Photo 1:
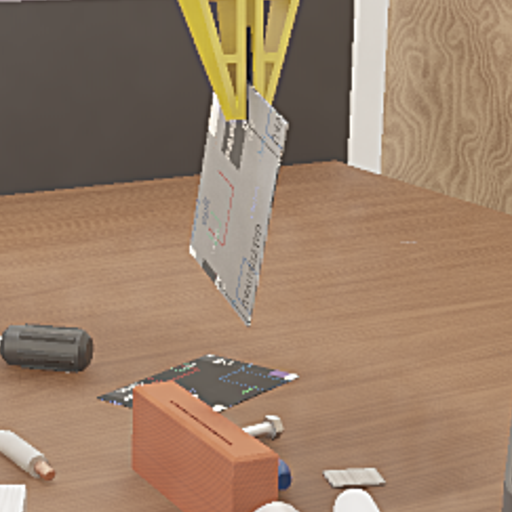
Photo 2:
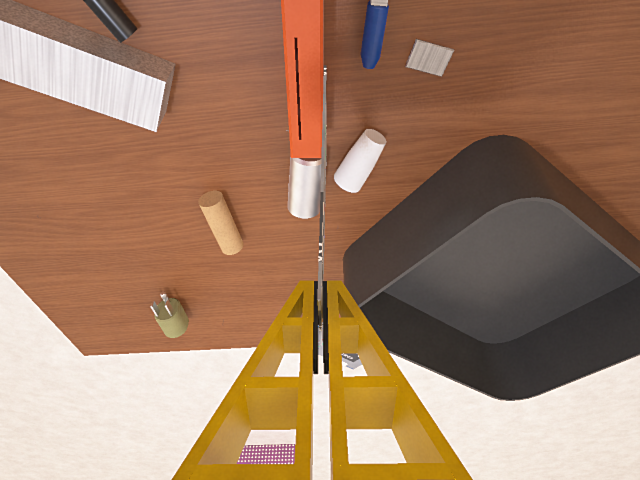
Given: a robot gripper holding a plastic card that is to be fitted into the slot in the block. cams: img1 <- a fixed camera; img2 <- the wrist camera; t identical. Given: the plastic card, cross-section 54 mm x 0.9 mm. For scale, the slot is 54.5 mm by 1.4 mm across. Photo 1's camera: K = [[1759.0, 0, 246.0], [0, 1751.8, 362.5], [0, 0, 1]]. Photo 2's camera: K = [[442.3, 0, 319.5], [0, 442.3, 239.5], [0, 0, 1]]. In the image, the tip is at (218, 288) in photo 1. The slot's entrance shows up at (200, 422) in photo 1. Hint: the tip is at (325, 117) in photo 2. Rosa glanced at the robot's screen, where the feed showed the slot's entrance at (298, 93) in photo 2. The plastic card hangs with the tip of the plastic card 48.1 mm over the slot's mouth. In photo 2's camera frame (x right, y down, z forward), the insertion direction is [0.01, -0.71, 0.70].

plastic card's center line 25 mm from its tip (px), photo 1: (228, 233)
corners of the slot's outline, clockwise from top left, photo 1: (169, 401), (172, 400), (232, 444), (229, 444)
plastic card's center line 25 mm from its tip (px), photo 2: (324, 168)
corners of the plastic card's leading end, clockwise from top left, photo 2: (324, 67), (326, 67), (326, 156), (324, 156)
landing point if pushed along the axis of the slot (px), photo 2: (325, 66)
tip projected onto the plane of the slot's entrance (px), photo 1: (216, 406)
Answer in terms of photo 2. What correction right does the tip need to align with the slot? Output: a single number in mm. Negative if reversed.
-12.7
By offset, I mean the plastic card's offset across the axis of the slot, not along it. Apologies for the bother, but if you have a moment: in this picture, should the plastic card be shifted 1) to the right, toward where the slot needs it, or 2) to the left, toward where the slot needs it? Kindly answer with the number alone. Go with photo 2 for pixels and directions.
2
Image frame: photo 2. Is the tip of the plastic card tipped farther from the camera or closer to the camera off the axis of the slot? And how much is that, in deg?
18.6 degrees closer
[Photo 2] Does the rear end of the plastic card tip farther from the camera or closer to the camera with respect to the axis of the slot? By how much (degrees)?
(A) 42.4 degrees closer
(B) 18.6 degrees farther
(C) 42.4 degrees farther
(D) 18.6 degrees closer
B
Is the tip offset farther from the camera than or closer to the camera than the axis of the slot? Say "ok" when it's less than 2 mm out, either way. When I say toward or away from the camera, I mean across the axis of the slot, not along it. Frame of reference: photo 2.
closer
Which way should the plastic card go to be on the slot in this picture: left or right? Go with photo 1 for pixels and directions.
left
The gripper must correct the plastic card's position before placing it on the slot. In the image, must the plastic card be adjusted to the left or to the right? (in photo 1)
To the left
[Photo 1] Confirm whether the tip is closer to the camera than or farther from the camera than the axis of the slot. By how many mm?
18.6 mm farther
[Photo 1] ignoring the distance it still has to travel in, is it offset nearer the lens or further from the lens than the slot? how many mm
further from the lens, 18.6 mm
